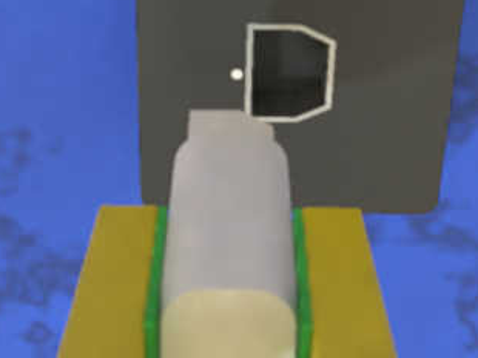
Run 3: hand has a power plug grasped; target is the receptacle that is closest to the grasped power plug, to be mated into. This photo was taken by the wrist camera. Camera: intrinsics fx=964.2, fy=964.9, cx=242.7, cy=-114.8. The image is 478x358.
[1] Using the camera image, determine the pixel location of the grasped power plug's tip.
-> (231, 158)
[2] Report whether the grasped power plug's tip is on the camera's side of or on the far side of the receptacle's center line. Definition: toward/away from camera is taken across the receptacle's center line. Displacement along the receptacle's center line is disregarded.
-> Far side
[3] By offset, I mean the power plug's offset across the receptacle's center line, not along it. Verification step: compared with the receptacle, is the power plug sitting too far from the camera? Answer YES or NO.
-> YES
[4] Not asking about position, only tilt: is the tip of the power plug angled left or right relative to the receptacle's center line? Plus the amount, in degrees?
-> 0°
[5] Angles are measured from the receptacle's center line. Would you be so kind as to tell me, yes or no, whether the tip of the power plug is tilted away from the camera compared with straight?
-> Yes
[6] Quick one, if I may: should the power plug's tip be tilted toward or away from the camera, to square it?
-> Toward
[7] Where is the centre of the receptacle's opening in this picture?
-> (289, 74)
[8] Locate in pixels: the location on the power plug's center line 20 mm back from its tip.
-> (229, 235)
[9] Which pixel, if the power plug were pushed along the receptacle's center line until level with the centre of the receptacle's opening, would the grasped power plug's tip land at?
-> (232, 85)
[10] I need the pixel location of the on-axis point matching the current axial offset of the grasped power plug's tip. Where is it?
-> (294, 146)
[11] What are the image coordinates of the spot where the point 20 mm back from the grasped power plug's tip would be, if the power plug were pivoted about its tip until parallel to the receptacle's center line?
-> (229, 243)
